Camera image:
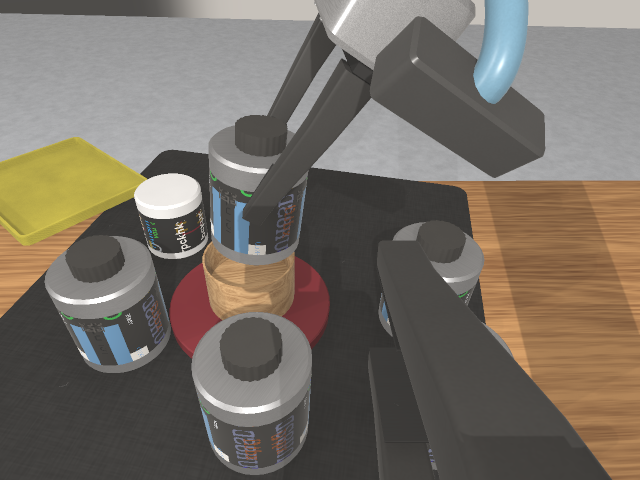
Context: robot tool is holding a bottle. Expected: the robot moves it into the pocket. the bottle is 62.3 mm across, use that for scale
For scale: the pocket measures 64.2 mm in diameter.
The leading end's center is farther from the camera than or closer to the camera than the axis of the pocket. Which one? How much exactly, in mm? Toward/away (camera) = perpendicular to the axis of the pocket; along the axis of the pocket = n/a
4 mm farther
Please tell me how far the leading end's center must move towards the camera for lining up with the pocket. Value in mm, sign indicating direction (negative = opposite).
+4
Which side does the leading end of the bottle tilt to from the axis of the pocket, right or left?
left
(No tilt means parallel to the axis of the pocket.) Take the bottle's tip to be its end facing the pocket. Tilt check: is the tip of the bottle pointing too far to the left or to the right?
left
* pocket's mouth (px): (249, 255)
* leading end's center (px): (255, 237)
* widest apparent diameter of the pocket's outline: 88 px
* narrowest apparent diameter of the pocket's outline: 58 px
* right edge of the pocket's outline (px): (292, 252)
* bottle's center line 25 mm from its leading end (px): (257, 209)
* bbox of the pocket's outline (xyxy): [204, 228, 292, 287]
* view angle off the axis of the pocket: 48°
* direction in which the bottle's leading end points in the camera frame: [-0.13, 0.76, 0.64]
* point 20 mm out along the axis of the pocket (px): (247, 234)
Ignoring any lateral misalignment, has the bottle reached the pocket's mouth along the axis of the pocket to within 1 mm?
no
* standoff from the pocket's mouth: 13 mm
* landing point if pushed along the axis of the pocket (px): (256, 251)
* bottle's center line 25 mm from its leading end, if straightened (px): (253, 209)
